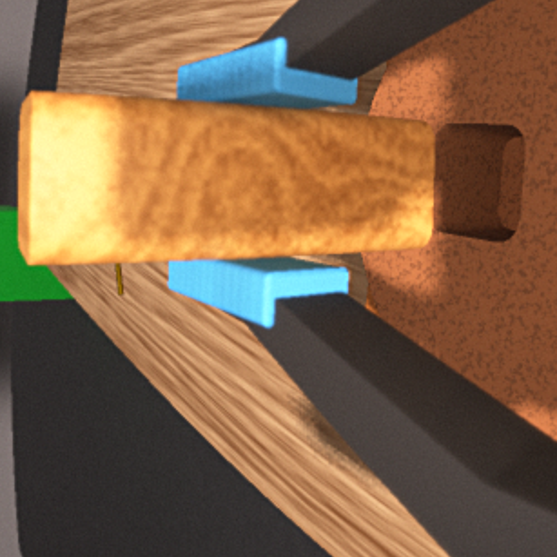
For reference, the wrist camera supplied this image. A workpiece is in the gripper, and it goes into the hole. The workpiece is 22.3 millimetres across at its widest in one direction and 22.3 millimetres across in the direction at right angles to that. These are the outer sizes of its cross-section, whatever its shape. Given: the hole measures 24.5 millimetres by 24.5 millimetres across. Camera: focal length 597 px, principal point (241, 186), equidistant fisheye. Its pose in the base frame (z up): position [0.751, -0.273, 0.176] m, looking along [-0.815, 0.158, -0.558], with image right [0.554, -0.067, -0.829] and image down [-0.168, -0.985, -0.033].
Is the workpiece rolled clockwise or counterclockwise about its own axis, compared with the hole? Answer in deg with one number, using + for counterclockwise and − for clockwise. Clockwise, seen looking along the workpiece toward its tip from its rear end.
3
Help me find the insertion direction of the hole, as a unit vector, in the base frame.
[0.00, 0.00, -1.00]
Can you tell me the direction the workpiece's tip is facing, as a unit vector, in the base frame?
[0.15, 0.00, -0.99]
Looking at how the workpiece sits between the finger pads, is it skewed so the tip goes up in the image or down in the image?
up
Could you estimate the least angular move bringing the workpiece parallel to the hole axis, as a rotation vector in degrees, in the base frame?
[0, 9, 0]
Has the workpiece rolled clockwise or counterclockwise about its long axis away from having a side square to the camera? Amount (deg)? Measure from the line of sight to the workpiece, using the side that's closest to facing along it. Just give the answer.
clockwise, 1 degree
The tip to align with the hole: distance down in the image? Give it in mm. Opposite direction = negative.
-1.6
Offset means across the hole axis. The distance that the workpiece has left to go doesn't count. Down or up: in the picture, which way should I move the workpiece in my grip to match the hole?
up
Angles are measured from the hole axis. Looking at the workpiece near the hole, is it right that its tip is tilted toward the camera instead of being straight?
Yes
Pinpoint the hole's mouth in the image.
(474, 180)
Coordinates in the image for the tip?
(392, 183)
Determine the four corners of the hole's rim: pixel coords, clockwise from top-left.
(434, 122), (527, 124), (516, 245), (425, 229)
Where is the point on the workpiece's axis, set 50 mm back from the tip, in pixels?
(119, 178)
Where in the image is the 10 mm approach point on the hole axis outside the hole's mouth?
(447, 178)
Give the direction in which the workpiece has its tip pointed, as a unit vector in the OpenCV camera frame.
[0.90, 0.01, 0.43]
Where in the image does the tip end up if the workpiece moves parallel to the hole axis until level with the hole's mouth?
(472, 188)
